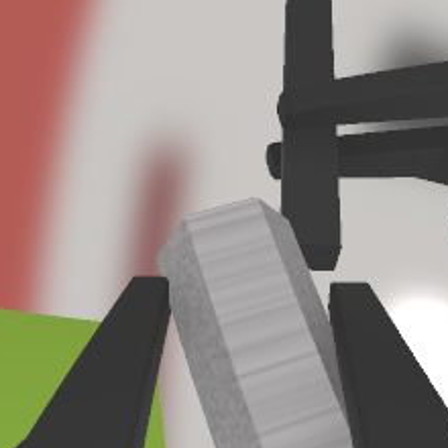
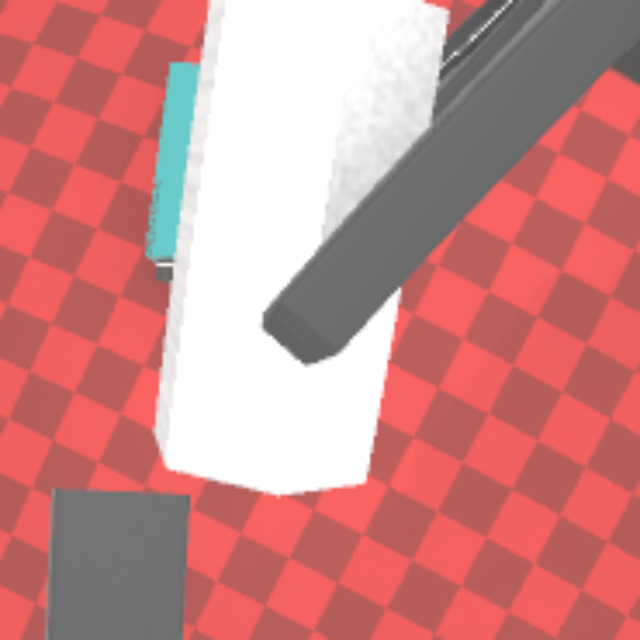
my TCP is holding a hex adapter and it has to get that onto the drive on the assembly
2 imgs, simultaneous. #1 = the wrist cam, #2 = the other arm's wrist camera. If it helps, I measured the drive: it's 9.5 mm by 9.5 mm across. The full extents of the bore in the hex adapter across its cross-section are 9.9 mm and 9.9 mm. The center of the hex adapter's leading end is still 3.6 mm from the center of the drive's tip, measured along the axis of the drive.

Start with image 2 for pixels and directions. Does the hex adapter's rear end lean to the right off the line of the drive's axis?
yes

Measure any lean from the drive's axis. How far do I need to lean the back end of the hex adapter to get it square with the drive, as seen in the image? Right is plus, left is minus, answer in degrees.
-4°

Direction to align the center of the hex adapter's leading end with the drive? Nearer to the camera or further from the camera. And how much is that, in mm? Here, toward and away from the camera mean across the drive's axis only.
16 mm nearer

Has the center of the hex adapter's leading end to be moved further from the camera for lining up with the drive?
no

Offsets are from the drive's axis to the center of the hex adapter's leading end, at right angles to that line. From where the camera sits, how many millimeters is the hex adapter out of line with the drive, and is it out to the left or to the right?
11 mm, to the right

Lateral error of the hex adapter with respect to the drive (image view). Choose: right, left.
Right

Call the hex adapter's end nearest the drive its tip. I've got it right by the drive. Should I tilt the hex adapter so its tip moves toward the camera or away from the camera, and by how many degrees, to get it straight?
Tip toward the camera, 19°

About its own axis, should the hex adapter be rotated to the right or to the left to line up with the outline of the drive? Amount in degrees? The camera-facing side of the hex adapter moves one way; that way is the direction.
0°

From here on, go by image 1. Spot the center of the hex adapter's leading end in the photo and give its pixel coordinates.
(222, 236)

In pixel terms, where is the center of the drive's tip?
(309, 258)

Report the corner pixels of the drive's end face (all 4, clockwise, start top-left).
(282, 243), (342, 245), (334, 270), (279, 269)

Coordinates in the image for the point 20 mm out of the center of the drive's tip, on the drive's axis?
(312, 375)

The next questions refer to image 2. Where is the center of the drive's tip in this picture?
(117, 491)

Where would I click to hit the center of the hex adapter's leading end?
(256, 459)

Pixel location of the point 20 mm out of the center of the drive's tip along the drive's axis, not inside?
(135, 226)

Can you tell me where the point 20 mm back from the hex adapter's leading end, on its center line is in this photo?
(290, 234)

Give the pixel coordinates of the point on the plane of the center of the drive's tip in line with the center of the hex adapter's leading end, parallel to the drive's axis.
(254, 499)

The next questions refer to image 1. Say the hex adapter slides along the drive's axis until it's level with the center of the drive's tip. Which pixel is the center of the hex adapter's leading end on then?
(223, 214)
